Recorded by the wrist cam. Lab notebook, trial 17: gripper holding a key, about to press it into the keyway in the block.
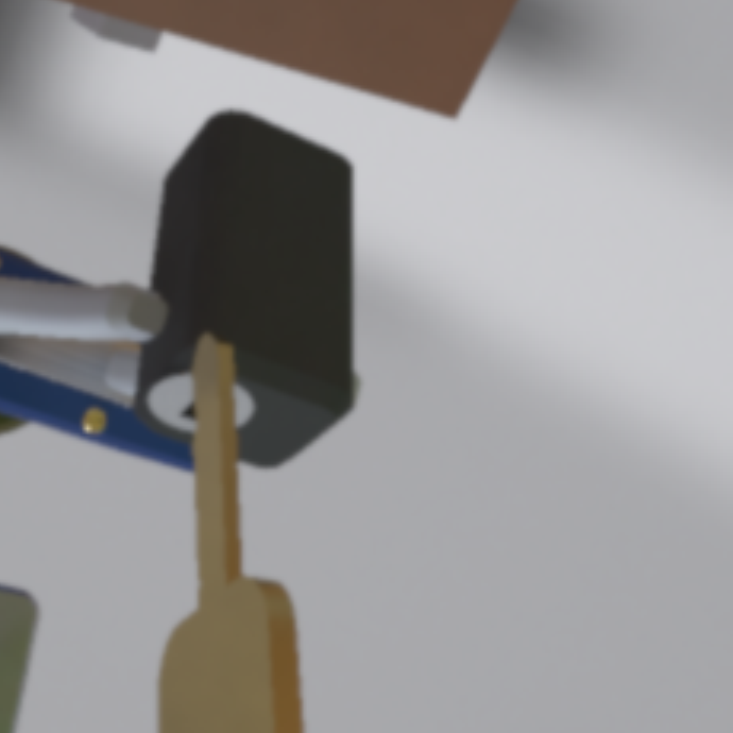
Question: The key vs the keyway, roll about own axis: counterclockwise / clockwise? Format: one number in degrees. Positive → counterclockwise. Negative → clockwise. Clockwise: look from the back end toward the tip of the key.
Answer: 3
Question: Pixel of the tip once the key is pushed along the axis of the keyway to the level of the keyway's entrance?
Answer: (211, 332)
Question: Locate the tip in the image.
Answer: (210, 338)
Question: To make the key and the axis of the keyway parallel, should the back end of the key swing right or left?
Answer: Left
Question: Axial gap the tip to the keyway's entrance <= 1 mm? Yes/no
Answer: Yes
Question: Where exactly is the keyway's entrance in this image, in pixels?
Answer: (200, 404)
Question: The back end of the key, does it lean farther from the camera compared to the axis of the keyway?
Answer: Yes
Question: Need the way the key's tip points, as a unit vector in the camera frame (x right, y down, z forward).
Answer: [-0.01, -0.84, 0.54]
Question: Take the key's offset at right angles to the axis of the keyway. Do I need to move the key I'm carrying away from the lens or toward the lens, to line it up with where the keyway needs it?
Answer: I need to move it away from the lens.
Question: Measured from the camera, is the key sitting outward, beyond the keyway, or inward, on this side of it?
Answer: Inward
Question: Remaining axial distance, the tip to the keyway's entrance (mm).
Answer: 0.8 mm
